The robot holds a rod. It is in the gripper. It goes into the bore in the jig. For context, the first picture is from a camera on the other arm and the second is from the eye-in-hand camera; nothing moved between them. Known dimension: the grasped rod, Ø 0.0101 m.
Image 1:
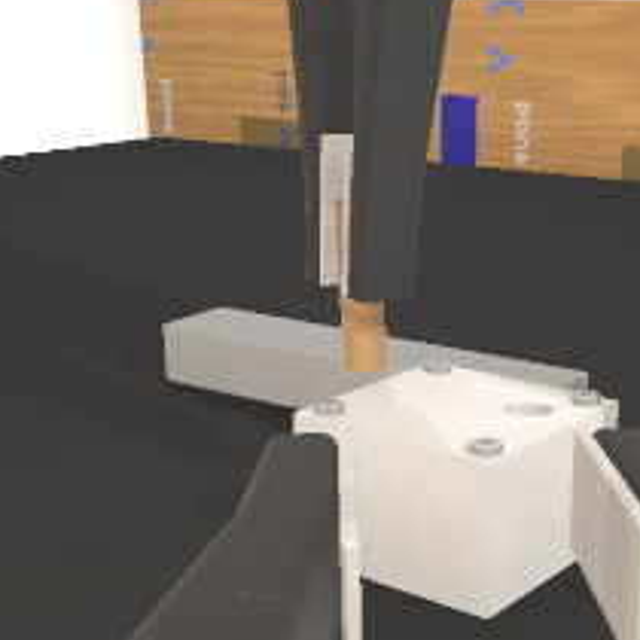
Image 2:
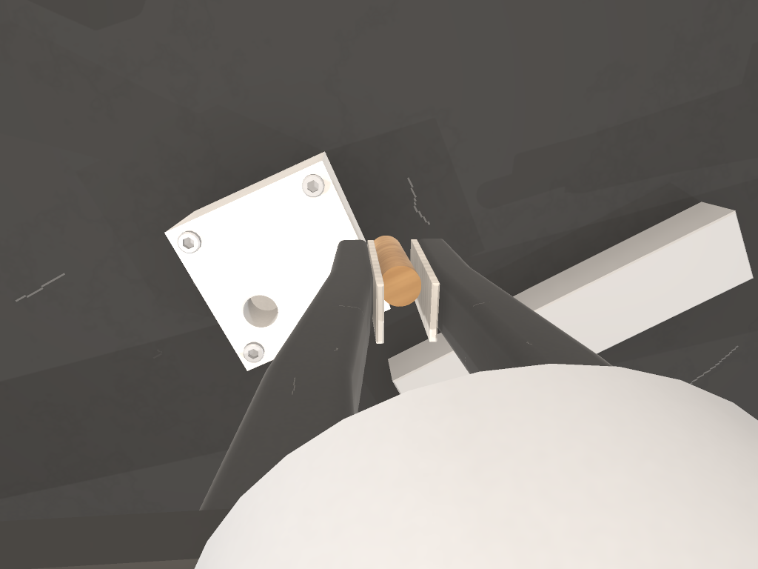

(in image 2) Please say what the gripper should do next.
Tilt the rod's back end 3 deg farther from the camera, pivoting on its tip. Shift the rod 38 mm left and 24 mm farther from the camera. Then push it straight in.
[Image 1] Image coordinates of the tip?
(365, 365)
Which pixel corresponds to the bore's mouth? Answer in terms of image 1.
(528, 407)
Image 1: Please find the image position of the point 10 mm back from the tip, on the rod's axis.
(363, 325)
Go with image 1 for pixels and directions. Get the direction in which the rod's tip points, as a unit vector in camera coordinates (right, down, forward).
[0.03, 0.90, 0.43]
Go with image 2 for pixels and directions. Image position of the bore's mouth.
(260, 312)
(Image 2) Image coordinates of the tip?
(385, 251)
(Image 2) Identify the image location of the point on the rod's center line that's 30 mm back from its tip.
(396, 276)
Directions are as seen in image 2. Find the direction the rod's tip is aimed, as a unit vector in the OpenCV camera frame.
[-0.08, -0.27, 0.96]
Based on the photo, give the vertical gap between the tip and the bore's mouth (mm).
2 mm
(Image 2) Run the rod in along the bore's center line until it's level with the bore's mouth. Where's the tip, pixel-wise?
(385, 249)
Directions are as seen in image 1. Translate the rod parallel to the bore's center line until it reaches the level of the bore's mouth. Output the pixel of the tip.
(365, 374)
